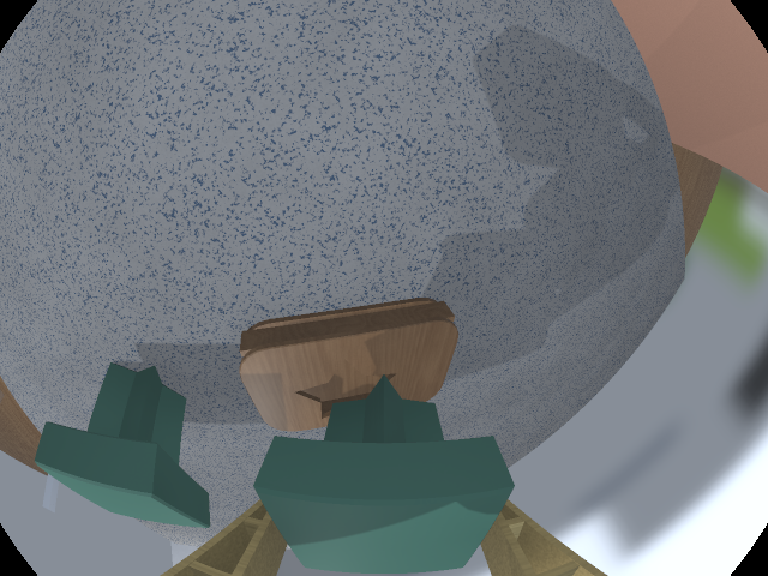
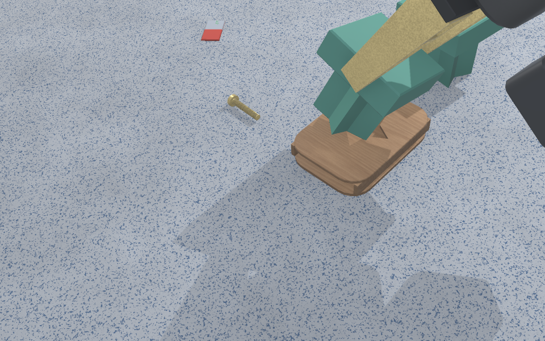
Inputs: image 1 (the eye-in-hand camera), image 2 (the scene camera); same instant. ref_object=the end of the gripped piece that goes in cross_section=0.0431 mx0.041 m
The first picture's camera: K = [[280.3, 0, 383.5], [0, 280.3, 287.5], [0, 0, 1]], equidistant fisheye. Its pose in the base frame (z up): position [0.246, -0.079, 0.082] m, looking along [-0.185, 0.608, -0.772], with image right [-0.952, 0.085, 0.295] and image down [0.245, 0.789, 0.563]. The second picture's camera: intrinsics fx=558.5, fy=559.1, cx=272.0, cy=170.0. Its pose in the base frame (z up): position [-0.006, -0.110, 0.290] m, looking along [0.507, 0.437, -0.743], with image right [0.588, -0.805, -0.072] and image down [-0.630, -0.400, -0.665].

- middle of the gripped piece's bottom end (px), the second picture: (342, 118)
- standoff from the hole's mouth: 10.7 mm
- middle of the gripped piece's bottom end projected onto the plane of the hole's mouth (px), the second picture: (341, 129)
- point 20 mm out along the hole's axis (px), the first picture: (358, 433)
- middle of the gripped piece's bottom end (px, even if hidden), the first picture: (383, 414)
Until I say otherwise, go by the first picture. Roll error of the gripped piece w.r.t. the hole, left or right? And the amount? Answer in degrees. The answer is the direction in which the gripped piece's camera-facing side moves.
0°
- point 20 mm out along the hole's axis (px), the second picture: (362, 102)
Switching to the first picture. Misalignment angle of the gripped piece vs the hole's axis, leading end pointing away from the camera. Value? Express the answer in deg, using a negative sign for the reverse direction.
23
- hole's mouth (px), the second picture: (361, 123)
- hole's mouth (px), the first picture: (347, 393)
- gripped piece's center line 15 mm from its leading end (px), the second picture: (352, 103)
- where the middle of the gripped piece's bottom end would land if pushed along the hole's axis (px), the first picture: (377, 395)
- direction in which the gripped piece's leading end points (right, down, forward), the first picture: [0.00, -0.27, 0.96]
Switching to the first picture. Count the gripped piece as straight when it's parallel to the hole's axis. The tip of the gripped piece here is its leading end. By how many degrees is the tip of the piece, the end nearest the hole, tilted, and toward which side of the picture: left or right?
14° to the right
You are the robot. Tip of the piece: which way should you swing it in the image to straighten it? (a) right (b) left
b
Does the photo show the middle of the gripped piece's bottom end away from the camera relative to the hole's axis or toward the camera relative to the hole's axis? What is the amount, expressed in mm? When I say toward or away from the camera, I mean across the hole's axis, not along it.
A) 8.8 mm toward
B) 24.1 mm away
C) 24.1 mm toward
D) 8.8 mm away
D
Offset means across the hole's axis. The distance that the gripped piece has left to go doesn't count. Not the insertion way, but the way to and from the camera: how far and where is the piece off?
8.8 mm too far from the camera
